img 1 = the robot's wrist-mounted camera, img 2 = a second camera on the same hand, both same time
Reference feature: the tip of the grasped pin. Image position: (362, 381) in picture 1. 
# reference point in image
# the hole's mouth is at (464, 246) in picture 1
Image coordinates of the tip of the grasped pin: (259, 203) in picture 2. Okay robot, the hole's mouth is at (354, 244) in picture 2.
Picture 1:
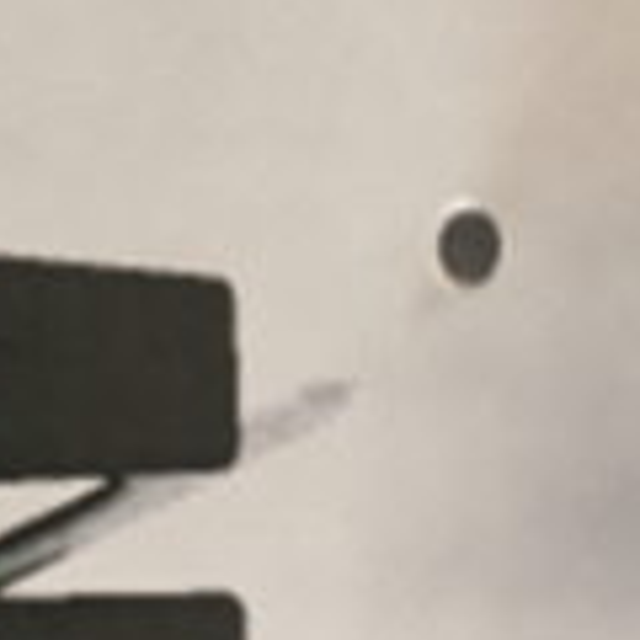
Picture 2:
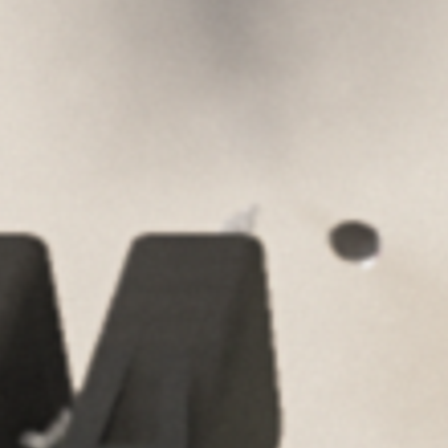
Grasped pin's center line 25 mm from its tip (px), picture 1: (25, 549)
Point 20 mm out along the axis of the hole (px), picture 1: (201, 211)
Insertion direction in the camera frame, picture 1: [0.51, -0.01, 0.86]
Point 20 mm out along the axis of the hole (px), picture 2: (324, 421)
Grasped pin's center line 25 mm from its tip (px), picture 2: (80, 415)
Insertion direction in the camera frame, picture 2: [0.00, -0.48, 0.88]
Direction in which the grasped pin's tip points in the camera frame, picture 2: [0.33, -0.44, 0.83]
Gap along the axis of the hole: 2.0 mm
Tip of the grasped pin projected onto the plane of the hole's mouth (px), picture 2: (263, 188)
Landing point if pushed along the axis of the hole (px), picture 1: (385, 382)

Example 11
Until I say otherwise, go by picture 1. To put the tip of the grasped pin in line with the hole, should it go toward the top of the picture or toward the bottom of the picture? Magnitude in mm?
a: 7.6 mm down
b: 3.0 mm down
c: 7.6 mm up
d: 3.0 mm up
c

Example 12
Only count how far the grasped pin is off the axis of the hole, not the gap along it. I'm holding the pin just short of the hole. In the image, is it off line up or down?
down

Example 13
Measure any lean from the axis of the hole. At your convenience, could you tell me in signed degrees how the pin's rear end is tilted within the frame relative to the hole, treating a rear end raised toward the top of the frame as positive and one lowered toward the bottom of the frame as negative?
-19°

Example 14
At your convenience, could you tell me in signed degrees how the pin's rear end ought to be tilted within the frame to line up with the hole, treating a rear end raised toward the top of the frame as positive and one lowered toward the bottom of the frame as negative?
+19°

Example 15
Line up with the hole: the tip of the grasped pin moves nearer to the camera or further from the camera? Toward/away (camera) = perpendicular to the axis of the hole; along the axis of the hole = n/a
Nearer

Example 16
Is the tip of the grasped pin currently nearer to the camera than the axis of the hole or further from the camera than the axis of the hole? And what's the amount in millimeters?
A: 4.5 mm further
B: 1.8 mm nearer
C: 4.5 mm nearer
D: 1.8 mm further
A
